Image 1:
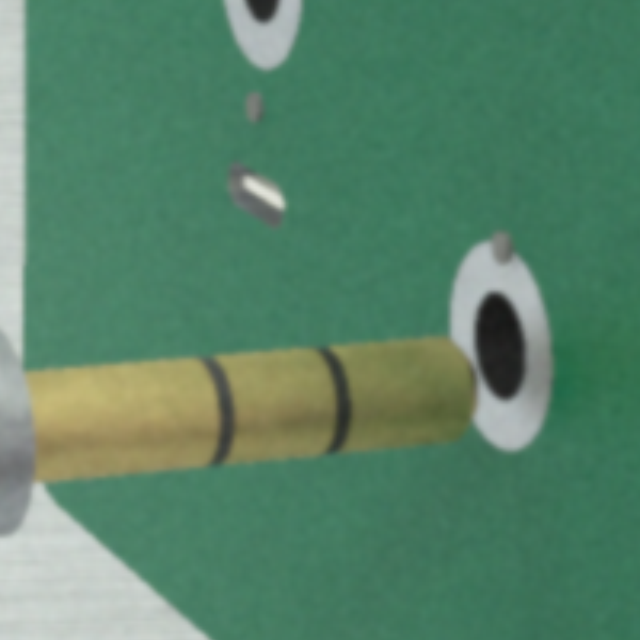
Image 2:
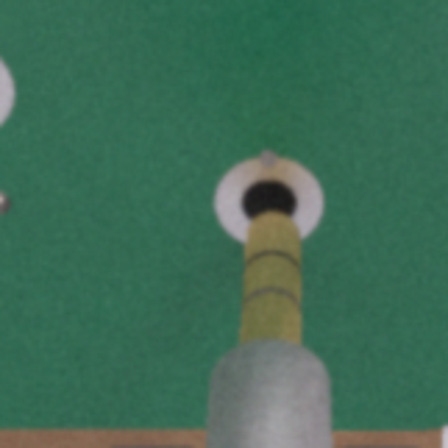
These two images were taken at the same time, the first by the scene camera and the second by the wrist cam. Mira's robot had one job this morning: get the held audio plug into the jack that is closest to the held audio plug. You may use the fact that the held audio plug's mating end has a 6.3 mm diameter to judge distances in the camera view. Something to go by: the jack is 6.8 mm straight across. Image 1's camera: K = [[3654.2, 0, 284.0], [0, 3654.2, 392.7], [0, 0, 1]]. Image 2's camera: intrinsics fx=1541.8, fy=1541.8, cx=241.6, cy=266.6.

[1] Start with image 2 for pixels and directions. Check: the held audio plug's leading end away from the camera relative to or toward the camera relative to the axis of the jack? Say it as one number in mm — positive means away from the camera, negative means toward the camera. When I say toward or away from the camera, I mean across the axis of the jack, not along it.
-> 2.2
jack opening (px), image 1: [500, 345]
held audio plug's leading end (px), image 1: [461, 388]
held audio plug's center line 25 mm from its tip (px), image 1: [77, 423]
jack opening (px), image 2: [269, 203]
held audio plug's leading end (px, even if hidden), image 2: [273, 231]
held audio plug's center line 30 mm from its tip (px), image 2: [269, 387]
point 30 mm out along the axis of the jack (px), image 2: [266, 361]
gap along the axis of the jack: 2.8 mm
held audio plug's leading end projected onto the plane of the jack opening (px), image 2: [273, 218]
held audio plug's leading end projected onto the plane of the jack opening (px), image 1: [502, 382]
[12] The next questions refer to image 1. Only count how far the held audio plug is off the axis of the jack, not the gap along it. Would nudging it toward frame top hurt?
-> No
